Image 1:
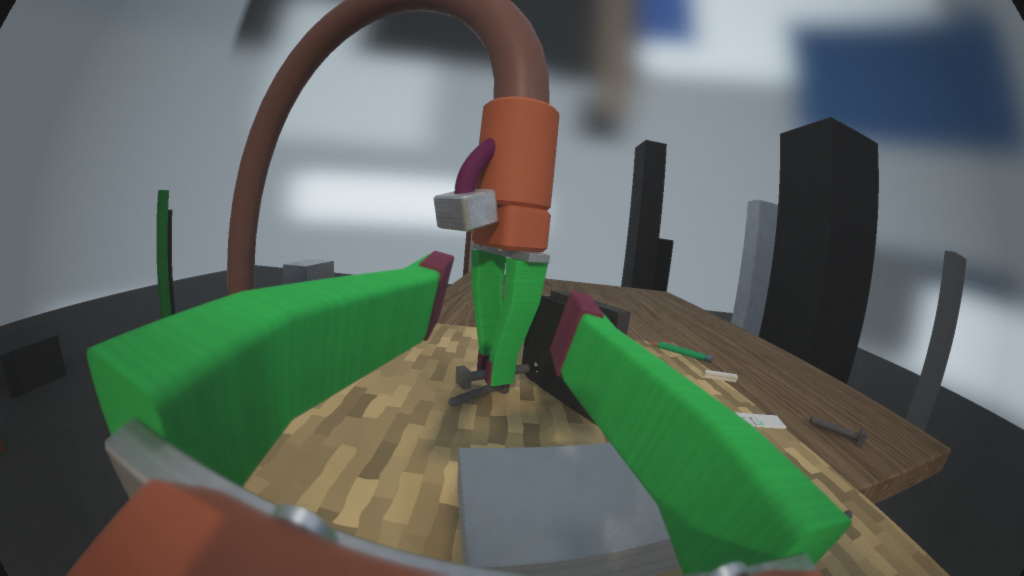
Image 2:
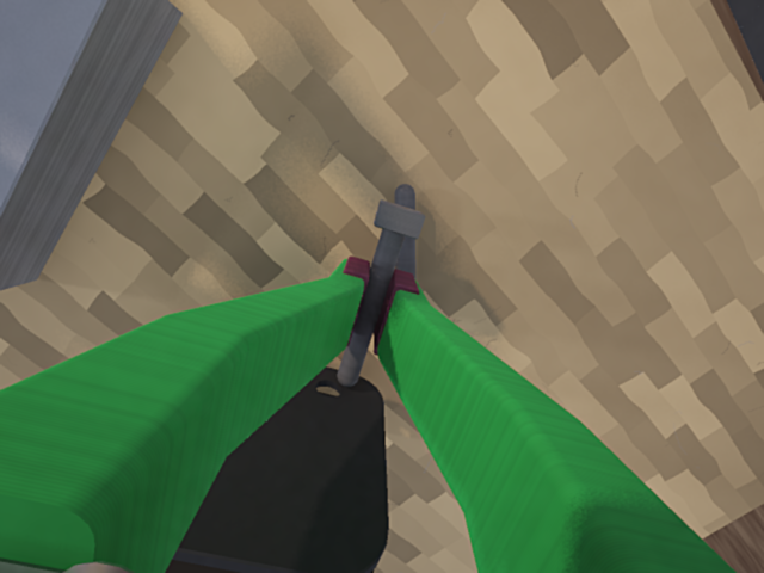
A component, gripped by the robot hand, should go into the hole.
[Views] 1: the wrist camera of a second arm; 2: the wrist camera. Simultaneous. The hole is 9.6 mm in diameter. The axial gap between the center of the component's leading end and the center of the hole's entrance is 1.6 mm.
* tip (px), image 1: (529, 367)
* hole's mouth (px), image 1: (534, 367)
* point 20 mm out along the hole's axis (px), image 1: (515, 370)
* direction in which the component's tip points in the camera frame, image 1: [0.86, -0.02, 0.52]
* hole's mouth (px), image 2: (328, 388)
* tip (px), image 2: (345, 384)
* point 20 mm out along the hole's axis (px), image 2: (343, 339)
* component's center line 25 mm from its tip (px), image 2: (364, 323)
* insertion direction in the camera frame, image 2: [-0.29, 0.92, 0.27]
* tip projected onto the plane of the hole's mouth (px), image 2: (344, 388)
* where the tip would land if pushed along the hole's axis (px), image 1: (531, 367)
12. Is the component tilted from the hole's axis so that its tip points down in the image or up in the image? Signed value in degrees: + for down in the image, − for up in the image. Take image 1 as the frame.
0
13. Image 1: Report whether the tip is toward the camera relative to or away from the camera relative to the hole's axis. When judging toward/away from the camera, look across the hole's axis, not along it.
away
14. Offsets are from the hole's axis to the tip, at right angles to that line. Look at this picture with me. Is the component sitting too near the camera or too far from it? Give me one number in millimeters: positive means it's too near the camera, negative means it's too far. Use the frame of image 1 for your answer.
-5.9 mm
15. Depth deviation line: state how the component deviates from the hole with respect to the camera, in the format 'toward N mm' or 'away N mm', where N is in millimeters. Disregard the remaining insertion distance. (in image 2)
away 2.7 mm
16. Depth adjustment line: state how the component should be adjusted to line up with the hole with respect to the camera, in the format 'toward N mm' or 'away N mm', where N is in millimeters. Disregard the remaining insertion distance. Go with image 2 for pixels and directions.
toward 2.7 mm
